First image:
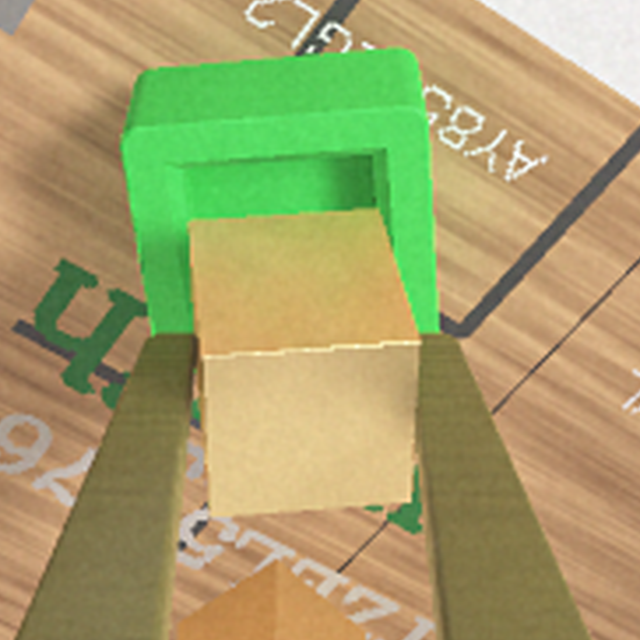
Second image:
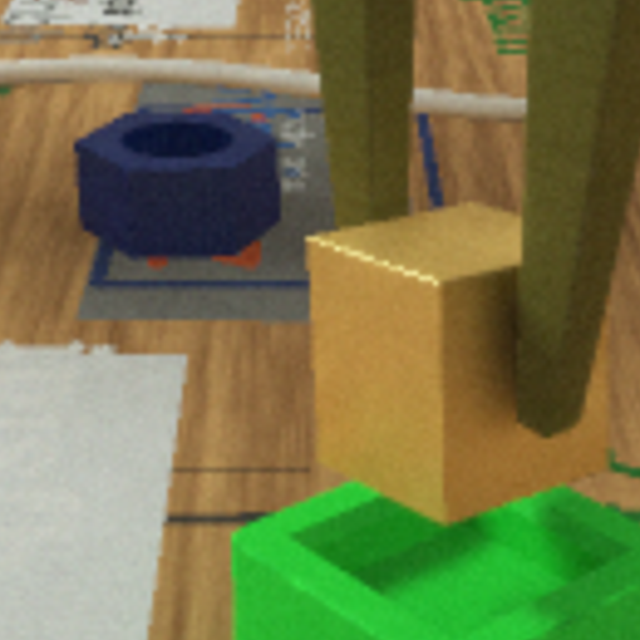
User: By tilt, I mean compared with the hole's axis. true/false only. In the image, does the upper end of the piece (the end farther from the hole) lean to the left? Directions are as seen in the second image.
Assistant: true
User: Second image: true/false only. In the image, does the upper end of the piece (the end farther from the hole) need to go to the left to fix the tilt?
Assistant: false
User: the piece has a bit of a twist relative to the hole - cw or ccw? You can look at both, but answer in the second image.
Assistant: cw
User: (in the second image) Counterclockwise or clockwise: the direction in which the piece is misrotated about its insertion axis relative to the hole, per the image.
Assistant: clockwise
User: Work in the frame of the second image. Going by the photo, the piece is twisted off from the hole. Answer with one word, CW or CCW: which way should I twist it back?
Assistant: CCW
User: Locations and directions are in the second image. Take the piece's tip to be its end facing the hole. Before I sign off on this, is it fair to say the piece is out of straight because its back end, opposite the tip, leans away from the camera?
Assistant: Yes
